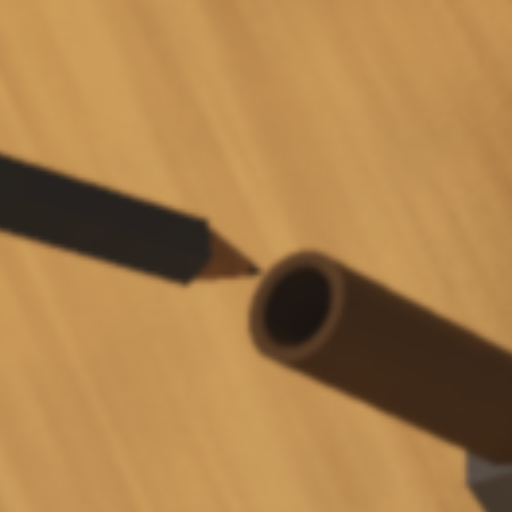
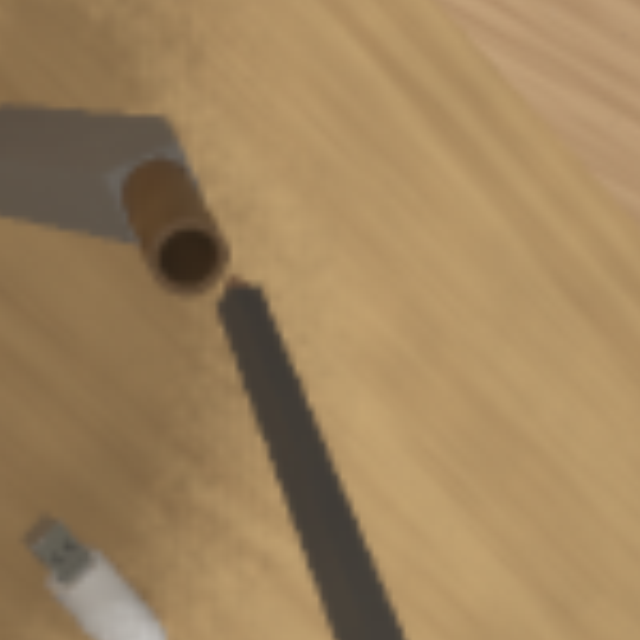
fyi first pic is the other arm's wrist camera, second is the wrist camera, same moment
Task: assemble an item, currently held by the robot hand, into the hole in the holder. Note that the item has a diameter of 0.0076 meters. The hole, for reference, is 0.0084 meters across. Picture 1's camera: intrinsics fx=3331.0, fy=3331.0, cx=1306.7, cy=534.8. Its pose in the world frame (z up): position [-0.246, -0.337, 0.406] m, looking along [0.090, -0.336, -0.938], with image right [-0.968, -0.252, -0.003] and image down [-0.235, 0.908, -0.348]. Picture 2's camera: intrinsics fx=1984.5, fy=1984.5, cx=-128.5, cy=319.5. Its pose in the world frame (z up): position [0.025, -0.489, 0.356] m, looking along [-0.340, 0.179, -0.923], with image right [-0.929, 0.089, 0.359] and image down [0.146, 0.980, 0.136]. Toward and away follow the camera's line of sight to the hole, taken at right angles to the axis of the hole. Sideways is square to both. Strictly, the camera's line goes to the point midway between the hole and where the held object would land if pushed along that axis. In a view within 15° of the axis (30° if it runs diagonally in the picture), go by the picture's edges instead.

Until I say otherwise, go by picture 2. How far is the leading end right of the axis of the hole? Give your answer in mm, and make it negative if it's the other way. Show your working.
Leading end at [230, 276], hole at [188, 257]
Gap along the axis ≈ 10.2 mm
Pushed straight in, it lands at [219, 254]
Its miss has a component of 28.7 px right
Scale that way ≈ 7.07 px/mm
Offset = 28.7 / 7.07 = 4.1 mm
Answer: 4.1
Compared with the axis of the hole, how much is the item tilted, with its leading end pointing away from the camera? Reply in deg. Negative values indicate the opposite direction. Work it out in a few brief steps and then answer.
If it were straight, the item would be seen about 20° from end-on
It's seen about 27° from end-on
Its back end leans 27 - 20 = 7° away from the camera, so its leading end points towards the camera
Answer: -7
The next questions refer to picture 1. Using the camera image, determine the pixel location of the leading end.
[259, 272]
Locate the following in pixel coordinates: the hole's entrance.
[295, 306]
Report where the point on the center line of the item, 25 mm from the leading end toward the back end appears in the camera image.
[57, 210]
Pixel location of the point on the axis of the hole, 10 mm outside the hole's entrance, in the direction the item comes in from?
[225, 271]
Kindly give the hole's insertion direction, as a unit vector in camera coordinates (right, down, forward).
[0.40, 0.27, 0.87]
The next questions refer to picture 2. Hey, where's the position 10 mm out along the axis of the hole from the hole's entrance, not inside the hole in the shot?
[199, 279]
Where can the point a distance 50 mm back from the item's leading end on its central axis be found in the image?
[300, 458]
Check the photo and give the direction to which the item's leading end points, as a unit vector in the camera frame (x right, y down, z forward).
[0.00, -0.44, 0.90]
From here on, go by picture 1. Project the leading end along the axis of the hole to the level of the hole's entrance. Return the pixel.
[329, 307]
